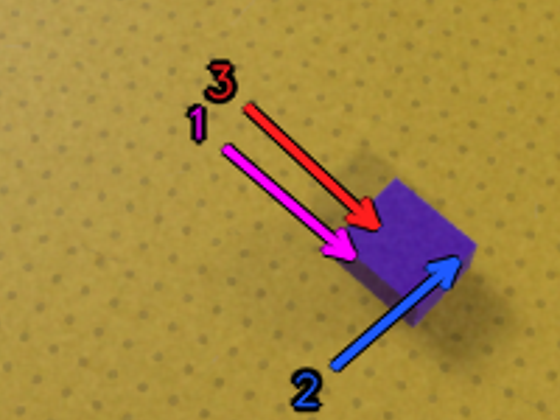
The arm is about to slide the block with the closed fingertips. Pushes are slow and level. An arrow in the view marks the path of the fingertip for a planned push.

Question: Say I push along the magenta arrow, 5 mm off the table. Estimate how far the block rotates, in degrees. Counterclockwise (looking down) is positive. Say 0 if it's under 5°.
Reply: 28
